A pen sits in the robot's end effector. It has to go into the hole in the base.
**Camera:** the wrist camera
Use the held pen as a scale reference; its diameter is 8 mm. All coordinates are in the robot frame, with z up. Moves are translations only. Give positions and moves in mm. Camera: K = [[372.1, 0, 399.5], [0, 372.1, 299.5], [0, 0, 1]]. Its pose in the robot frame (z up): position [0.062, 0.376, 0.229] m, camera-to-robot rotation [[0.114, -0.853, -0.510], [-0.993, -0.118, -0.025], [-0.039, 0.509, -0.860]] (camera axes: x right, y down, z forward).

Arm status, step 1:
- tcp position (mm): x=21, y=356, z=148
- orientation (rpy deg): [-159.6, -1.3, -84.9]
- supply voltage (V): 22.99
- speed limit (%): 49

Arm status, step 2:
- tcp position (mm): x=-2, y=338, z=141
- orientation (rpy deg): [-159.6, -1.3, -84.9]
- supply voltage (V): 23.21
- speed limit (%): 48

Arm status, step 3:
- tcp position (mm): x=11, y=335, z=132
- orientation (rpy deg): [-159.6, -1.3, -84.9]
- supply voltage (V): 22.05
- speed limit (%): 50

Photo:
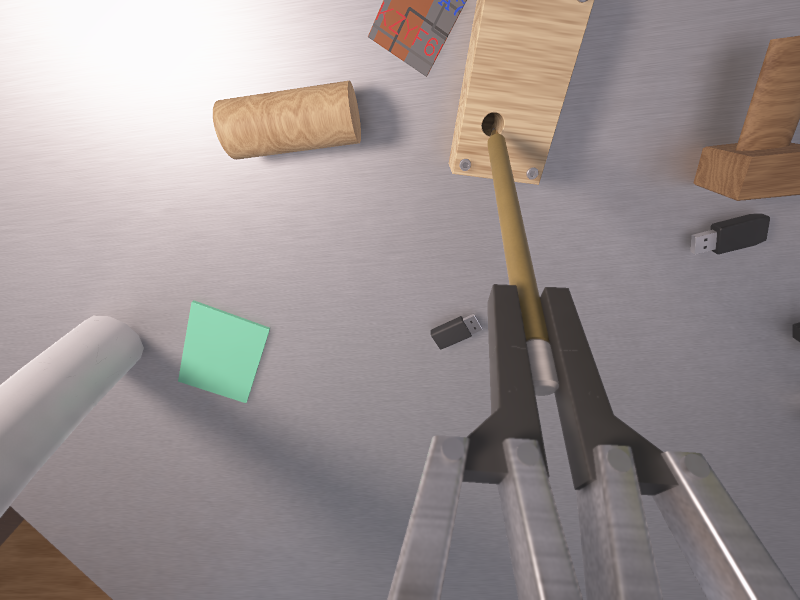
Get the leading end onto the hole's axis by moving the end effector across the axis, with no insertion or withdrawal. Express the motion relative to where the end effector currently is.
x=1, y=0, z=0
